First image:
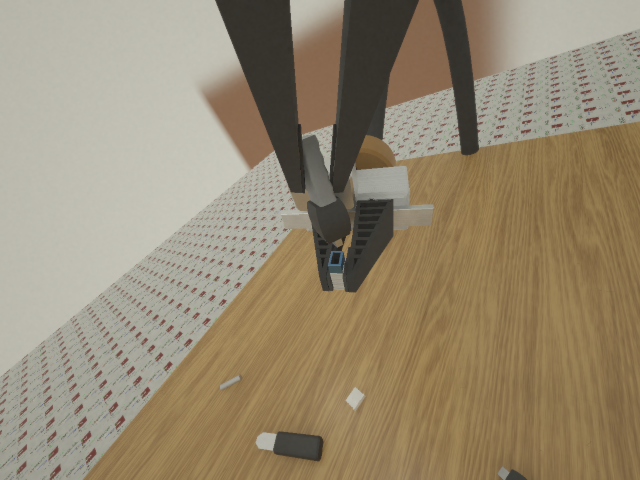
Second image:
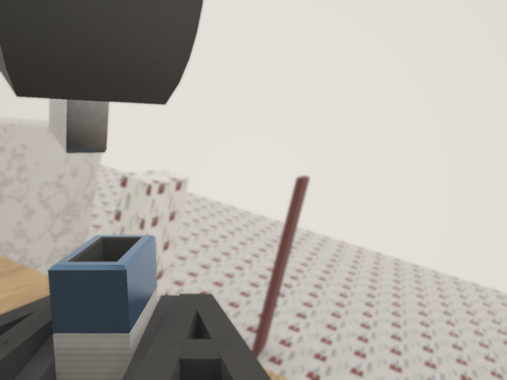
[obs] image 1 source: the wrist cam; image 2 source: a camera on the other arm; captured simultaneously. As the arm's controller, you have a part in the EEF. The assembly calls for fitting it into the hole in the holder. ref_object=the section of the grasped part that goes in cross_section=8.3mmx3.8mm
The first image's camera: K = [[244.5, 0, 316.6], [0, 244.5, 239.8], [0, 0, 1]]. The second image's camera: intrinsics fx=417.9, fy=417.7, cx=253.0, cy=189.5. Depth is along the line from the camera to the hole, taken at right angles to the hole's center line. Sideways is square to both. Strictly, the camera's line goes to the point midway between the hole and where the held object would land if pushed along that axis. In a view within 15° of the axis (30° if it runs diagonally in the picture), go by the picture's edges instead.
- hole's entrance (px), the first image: [335, 257]
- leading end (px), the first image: [337, 243]
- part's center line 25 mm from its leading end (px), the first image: [323, 203]
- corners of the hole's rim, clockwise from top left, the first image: [333, 252], [340, 252], [338, 263], [330, 263]
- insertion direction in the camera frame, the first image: [0.21, 0.73, 0.65]
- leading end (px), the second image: [76, 141]
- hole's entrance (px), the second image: [108, 248]
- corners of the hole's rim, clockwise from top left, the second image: [70, 261], [102, 237], [139, 237], [115, 261]
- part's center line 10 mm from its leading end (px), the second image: [78, 43]
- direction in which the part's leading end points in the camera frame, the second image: [-0.17, 0.92, 0.35]
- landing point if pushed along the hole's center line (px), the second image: [83, 248]
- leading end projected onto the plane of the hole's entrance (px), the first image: [340, 257]
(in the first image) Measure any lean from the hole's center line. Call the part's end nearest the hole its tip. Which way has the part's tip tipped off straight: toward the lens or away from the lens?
Toward the lens, by 14°.
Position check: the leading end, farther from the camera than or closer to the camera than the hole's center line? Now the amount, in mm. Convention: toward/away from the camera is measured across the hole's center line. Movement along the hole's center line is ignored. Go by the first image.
1 mm closer
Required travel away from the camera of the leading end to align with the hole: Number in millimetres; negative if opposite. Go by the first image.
+1
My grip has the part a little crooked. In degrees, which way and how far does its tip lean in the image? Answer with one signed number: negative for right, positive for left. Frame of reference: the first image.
-6°
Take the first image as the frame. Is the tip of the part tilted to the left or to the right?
The tip is tilted to the right.
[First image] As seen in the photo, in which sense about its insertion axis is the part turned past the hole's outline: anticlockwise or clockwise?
anticlockwise
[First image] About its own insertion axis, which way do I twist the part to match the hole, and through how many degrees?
Clockwise, through 36 degrees.
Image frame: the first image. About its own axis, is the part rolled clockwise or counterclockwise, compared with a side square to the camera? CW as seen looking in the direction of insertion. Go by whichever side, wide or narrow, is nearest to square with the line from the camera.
counterclockwise
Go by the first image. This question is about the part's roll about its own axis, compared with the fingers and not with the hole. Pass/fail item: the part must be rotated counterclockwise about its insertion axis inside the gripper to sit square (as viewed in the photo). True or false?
False
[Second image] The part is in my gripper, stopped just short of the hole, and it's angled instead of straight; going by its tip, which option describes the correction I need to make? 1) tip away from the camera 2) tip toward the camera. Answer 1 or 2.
2
